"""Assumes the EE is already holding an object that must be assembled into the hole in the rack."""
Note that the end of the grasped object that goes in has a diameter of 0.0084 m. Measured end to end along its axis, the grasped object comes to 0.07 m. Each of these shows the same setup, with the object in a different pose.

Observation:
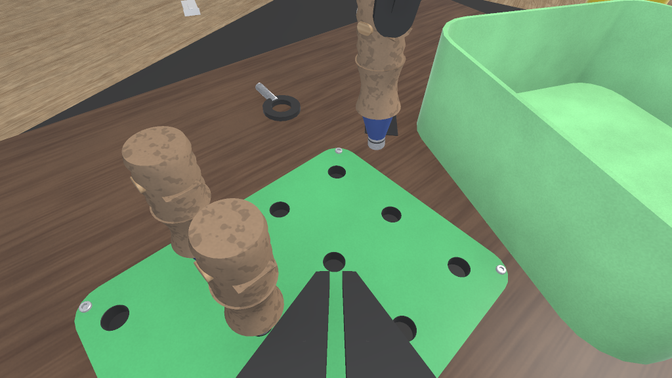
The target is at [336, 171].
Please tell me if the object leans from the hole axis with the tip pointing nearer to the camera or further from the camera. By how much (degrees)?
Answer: 0°
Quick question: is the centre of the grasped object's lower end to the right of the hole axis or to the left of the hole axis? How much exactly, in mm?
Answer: Right, 19 mm

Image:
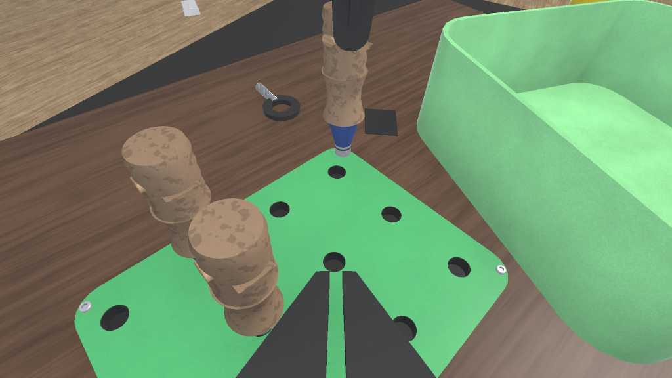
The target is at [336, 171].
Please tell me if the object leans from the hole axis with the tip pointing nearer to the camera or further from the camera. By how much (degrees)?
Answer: Nearer, 5°
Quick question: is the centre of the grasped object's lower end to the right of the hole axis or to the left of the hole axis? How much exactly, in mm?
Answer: Right, 2 mm

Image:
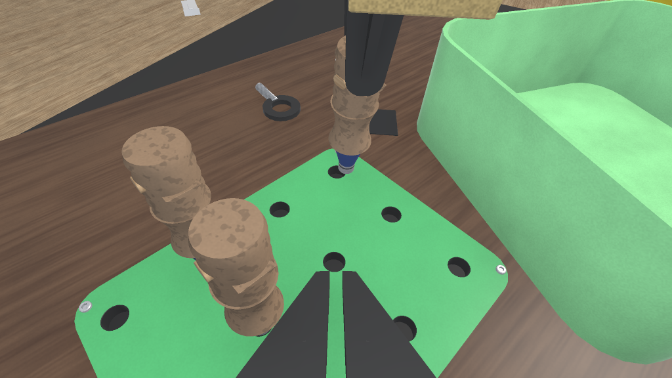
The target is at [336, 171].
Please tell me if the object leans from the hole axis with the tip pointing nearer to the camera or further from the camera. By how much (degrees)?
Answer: Further, 7°
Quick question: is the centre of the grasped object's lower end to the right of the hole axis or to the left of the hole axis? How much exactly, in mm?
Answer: Right, 5 mm

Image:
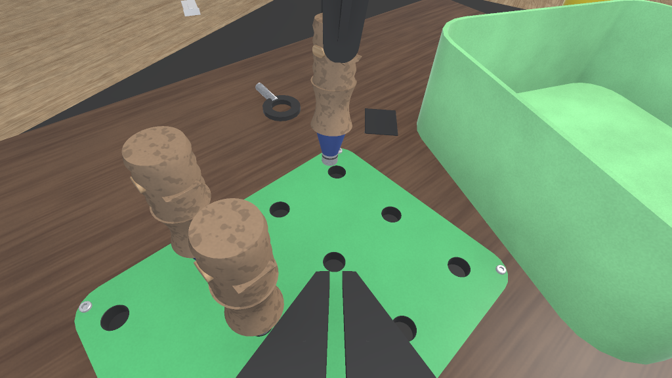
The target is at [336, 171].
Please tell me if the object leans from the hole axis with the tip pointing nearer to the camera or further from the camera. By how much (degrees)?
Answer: Nearer, 6°
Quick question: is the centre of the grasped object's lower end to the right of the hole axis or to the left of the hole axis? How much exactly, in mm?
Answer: Left, 4 mm

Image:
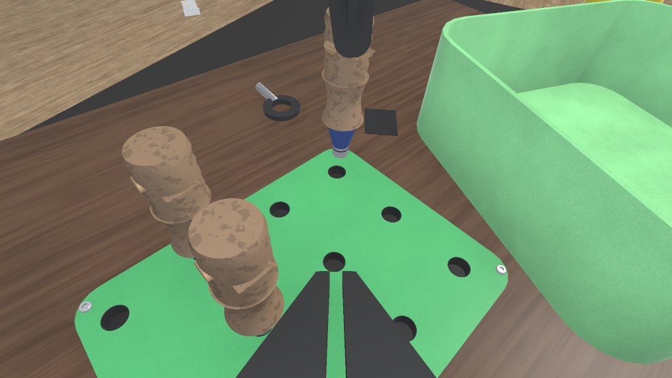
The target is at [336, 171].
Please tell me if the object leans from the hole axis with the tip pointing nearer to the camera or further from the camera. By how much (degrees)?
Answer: 0°
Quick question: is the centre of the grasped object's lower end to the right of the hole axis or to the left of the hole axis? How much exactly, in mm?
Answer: Right, 1 mm

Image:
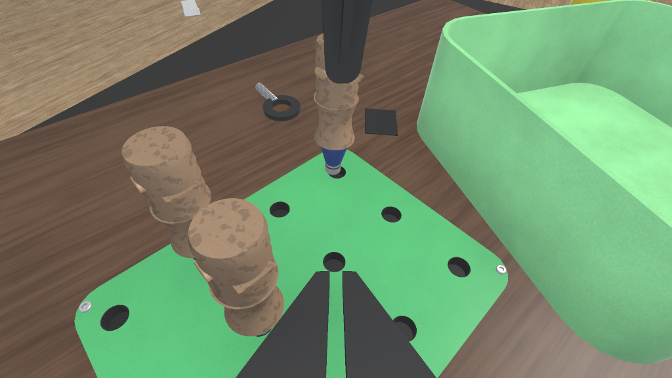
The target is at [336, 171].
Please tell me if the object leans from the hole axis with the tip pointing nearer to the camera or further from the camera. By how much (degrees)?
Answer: Nearer, 1°
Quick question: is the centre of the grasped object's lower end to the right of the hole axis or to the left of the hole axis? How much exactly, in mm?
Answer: Left, 2 mm
